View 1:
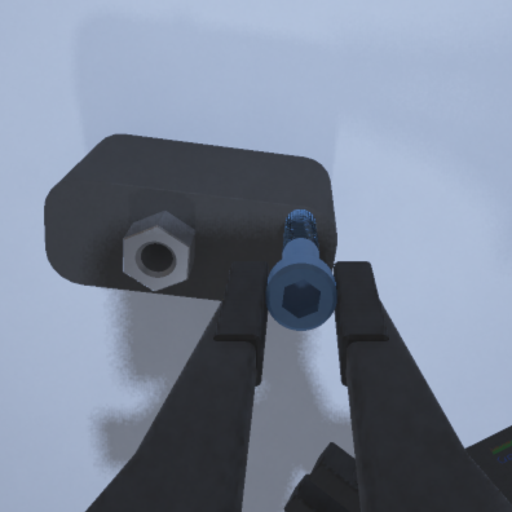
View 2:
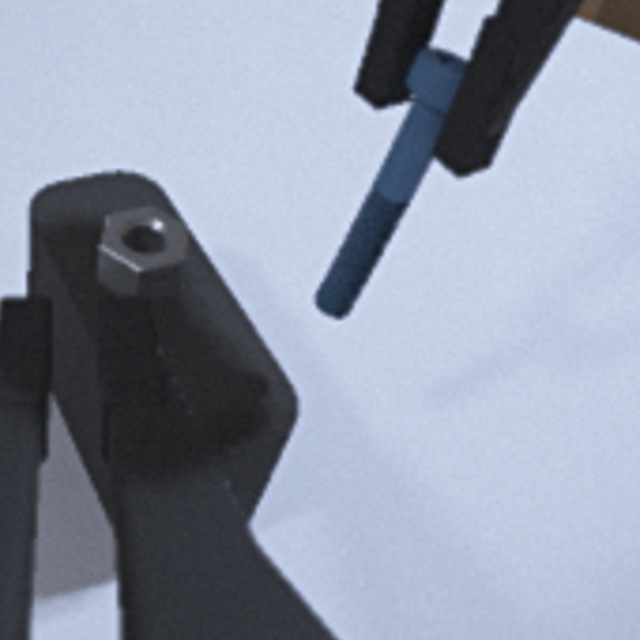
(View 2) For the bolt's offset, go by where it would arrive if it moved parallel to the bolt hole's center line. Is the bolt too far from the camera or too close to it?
Too close to the camera, by 16.9 mm.

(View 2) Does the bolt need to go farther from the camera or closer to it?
Farther from the camera, by 16.9 mm.

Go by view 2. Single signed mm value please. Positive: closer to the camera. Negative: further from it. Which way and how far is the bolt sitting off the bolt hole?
16.9

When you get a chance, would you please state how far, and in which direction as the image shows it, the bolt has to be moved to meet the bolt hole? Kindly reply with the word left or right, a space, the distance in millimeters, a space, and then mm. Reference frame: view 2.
left 40.6 mm

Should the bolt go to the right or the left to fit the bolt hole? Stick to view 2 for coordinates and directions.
It should go to the left.

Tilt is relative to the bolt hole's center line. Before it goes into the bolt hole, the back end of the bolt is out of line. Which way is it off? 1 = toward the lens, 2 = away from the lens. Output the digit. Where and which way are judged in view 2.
2

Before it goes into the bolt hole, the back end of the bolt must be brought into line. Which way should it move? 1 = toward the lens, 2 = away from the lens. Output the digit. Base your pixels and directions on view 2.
1

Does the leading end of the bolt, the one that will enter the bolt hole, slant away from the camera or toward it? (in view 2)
toward

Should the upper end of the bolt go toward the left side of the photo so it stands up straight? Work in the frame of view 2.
Yes
